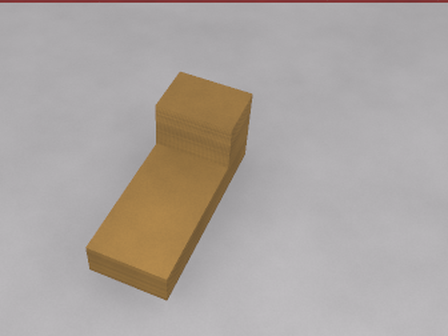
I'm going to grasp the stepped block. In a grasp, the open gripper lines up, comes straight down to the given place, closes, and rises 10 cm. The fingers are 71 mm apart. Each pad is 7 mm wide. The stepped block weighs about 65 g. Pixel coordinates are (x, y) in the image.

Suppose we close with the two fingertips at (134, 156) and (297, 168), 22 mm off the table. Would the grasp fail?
Yes
